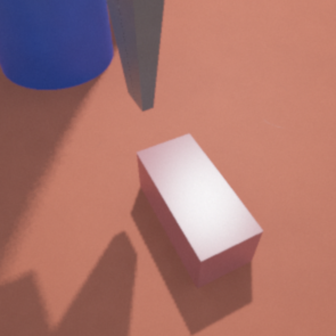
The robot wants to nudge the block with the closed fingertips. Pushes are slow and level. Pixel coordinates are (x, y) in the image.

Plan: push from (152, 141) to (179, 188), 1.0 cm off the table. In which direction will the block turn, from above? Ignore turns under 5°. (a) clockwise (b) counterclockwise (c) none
c
